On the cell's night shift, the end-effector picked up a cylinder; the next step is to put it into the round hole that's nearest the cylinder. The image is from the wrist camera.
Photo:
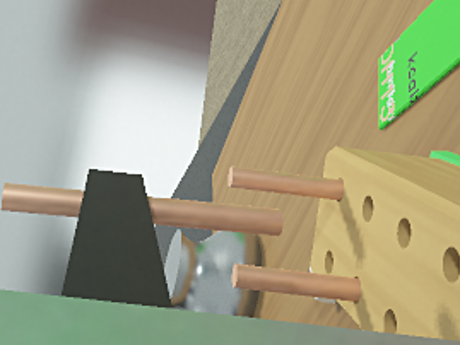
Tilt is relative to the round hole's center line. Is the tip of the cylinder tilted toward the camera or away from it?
away
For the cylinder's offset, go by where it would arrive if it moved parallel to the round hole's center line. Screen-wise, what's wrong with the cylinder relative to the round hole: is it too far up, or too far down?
It's too far down on the screen.
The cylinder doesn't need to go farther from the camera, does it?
Yes, it does.
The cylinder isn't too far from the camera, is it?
No, it isn't.
